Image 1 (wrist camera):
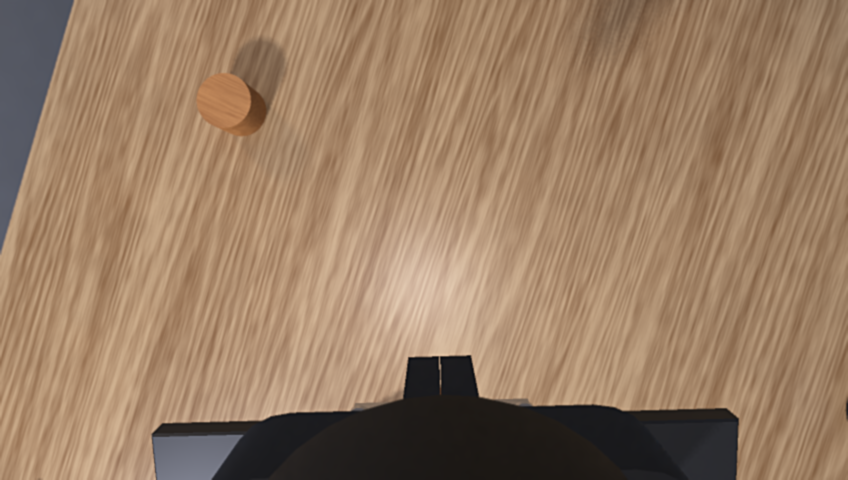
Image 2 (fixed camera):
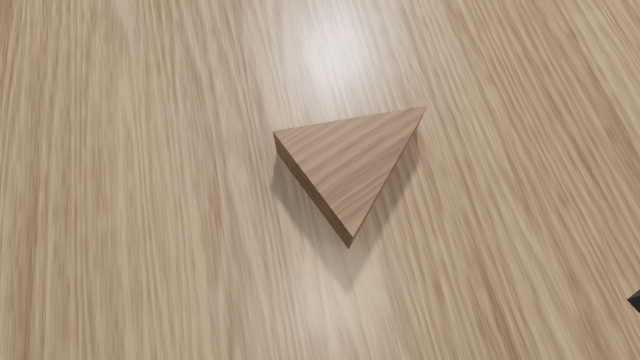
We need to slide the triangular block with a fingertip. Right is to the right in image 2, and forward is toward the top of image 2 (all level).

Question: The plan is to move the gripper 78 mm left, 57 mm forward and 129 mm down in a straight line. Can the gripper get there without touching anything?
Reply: Yes.
